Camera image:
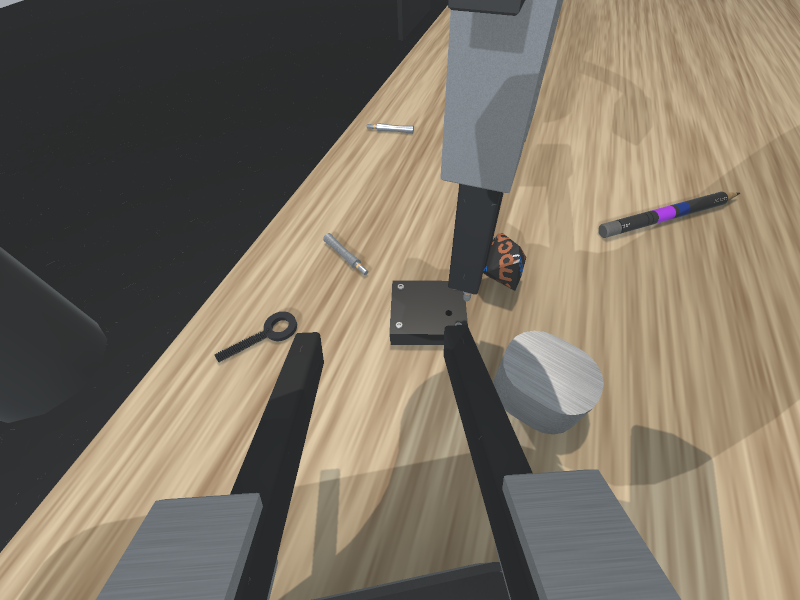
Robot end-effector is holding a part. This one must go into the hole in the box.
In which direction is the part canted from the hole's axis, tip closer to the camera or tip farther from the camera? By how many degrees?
Unclear from this view: probably between 1° closer and 28° farther. A closer look or another angle would help.

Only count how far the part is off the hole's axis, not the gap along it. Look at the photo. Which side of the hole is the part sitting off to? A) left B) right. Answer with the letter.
B

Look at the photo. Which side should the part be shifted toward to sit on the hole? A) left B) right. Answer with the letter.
A

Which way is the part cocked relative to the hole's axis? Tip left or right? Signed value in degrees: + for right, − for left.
1

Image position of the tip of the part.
(466, 298)

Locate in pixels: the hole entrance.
(448, 313)

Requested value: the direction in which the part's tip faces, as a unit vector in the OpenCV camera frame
[0.06, 0.48, 0.87]

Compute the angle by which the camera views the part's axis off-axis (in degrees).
29°

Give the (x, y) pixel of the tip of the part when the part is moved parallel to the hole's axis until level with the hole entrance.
(463, 316)
